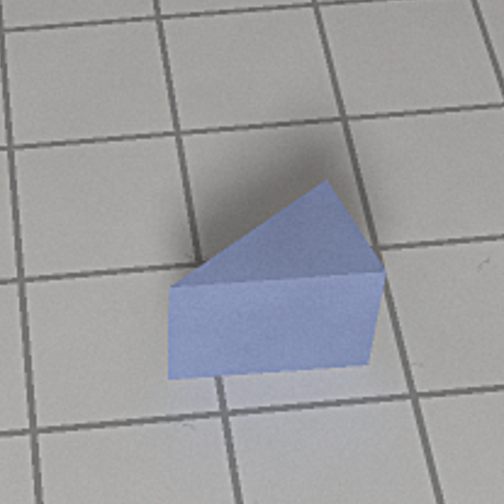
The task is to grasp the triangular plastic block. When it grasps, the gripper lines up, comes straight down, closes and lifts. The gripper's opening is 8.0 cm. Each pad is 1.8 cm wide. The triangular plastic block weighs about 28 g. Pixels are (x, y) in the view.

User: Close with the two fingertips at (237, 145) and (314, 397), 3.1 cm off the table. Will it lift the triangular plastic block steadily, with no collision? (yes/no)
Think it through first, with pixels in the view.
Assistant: Way in: clear.
The fingers overlap it by 0.8 cm from their tips.
Width at the pads: 2.4 cm
Once gripped, the pads press on it about 20° from head-on.
Weight: about 28 g
Center of mass: (288, 294), 0.4 cm horizontally from the middle of where it's gripped
The pads can hold that.
Answer: yes
